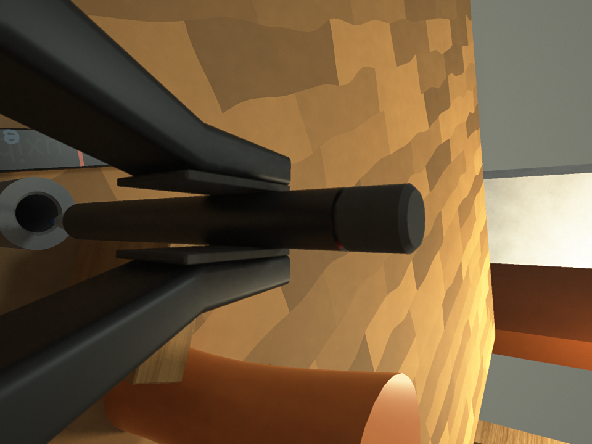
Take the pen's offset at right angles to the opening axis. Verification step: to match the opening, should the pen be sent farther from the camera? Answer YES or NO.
NO

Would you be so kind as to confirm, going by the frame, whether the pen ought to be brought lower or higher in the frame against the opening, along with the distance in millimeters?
Higher, 2.7 mm

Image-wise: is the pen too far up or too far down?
Too far down
